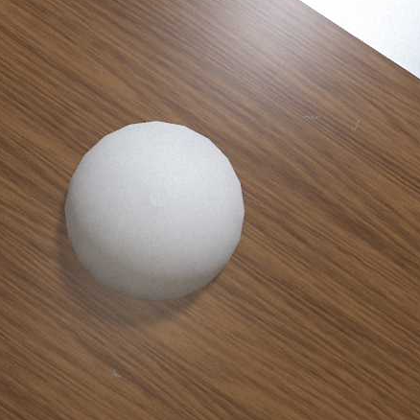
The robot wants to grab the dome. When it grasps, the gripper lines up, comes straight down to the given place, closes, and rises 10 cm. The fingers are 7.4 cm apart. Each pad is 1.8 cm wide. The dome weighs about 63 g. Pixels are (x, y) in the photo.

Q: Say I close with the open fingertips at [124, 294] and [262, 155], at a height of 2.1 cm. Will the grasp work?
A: No
